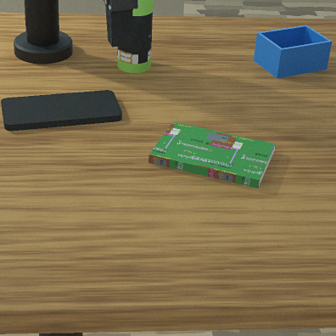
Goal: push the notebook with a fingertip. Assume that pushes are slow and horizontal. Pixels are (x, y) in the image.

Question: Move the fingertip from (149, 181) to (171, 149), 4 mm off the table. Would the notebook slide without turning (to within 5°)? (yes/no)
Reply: no
